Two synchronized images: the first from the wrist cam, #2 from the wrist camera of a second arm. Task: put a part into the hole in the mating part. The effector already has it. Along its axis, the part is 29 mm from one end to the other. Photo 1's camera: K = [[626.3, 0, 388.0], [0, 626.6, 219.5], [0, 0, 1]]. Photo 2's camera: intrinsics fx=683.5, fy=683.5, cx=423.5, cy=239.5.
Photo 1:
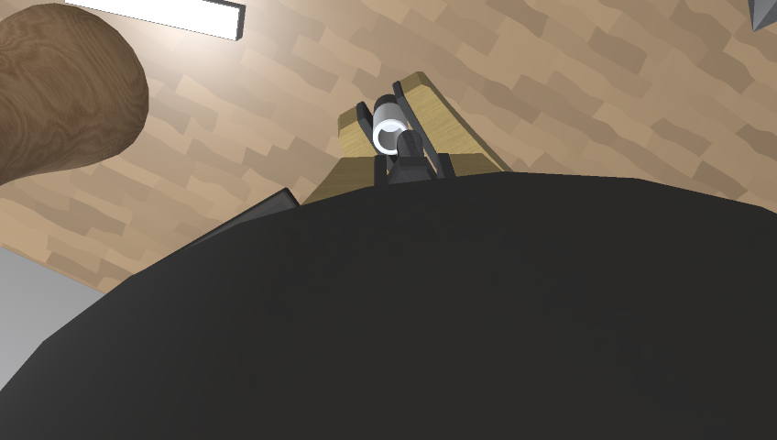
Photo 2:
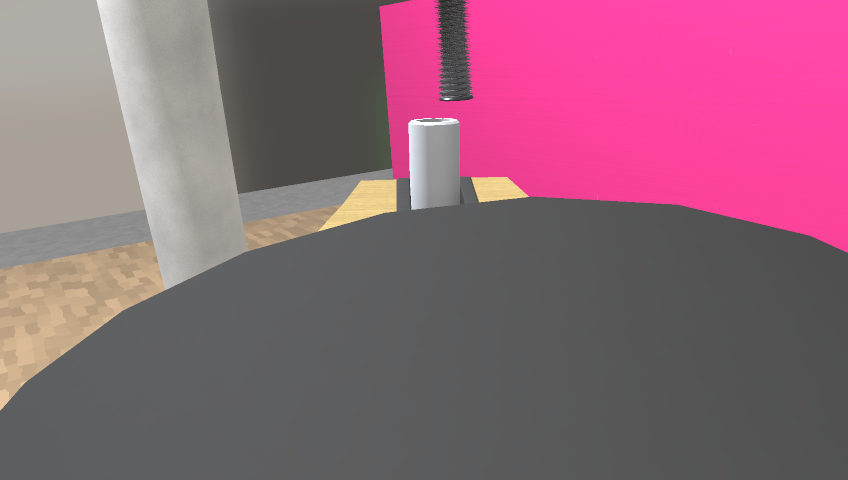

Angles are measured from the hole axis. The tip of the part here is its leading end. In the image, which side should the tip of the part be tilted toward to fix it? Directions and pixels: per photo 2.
Left
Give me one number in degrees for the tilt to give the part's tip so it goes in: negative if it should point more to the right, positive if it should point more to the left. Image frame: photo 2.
+2°
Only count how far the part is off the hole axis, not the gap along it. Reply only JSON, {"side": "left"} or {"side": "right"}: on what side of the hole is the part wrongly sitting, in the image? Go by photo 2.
{"side": "right"}
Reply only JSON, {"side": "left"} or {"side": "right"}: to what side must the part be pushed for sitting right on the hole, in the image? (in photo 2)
{"side": "left"}
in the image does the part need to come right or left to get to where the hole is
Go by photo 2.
left
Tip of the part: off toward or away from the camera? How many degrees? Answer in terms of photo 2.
Away, 2°
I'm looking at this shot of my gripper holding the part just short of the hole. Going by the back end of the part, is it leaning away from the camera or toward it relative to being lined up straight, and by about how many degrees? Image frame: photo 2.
Toward the camera, 2°
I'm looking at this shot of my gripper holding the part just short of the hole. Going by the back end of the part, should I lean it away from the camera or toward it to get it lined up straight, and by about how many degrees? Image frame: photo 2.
Away from the camera, 2°
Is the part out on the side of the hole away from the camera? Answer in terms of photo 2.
No
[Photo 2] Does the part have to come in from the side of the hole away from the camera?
No
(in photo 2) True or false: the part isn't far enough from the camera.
True
